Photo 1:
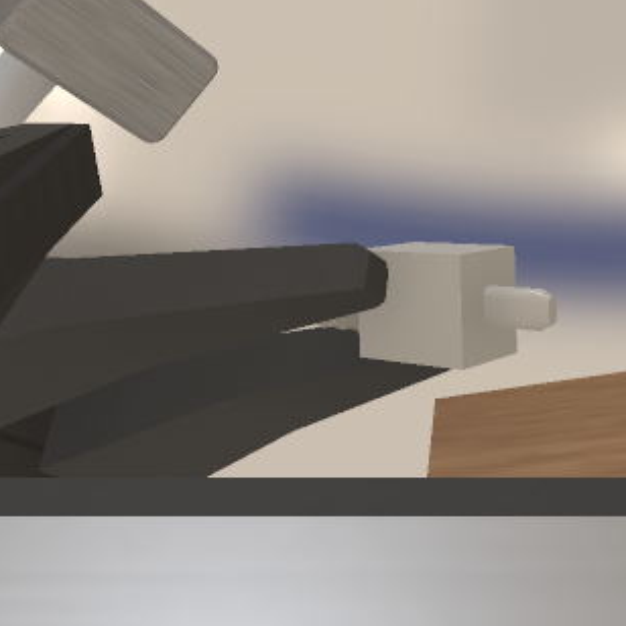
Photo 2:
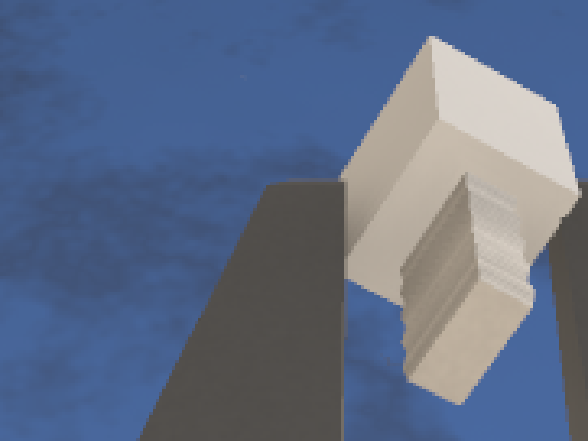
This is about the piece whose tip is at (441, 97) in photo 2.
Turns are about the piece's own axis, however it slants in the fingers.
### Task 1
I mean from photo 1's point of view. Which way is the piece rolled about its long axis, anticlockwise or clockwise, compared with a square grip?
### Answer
Anticlockwise
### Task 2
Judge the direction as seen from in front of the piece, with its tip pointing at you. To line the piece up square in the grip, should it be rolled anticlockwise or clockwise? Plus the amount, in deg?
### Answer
30.3° clockwise
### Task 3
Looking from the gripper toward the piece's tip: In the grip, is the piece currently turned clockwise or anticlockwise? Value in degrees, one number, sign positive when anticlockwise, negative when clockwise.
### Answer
-30.3
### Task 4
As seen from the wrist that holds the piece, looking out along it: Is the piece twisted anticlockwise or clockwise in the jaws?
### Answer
Clockwise
